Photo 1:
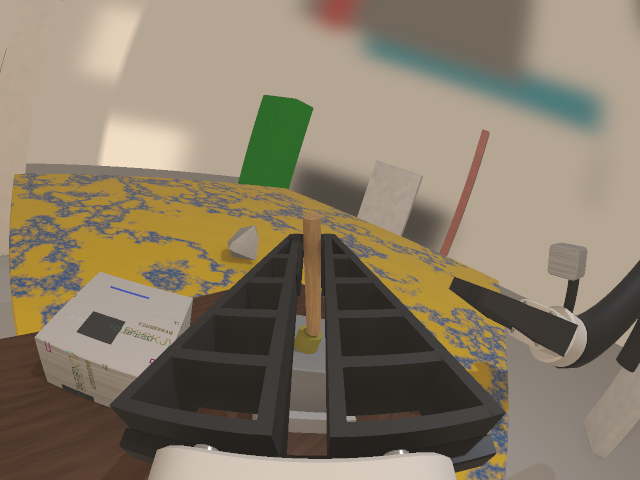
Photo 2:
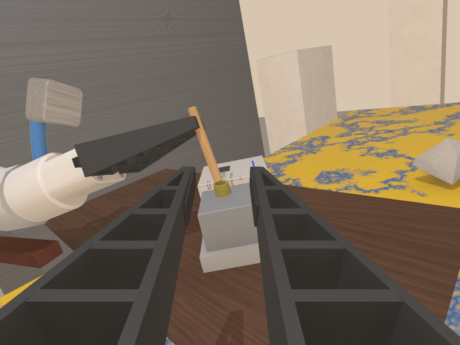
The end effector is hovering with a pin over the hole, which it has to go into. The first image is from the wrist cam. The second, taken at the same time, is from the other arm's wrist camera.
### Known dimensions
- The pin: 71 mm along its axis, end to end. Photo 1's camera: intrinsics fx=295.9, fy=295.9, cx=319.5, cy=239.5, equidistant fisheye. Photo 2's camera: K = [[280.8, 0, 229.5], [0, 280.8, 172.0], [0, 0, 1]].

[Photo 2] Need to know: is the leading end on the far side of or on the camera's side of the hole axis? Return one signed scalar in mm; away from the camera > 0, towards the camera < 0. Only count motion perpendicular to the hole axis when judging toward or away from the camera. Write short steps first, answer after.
Photo 2: leading end at (218, 181), hole at (220, 183)
Photo 1: leading end at (313, 330), hole at (310, 332)
Let g be the gap along the axis, d the offset away from photo 2's camera, and s the offset to the right in photo 2
s ≈ -1.8 mm
In photo 2 it looks 2.2 mm out along the axis: 0.94 g + 0.33 d = 2.2
In photo 1 it looks 1.4 mm across the axis (right is positive): -0.9 d - 0.43 s = 1.4
Solving: g = 2.6 mm, d = -0.7 mm
Answer: -0.7

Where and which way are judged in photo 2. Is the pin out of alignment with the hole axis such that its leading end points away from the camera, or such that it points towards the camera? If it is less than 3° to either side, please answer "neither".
Towards
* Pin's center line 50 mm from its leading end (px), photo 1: (312, 257)
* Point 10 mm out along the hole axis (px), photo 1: (315, 318)
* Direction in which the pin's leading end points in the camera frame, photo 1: [0.00, 0.88, 0.48]
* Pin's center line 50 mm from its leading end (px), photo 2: (199, 130)
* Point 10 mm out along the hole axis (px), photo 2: (218, 173)
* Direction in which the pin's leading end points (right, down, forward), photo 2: [0.34, 0.94, -0.03]
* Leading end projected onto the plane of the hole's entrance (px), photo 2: (219, 184)
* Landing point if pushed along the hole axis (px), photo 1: (312, 334)

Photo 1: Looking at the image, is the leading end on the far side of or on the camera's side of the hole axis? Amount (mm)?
Camera's side, 1.4 mm

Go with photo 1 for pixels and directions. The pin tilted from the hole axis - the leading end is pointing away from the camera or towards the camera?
Away
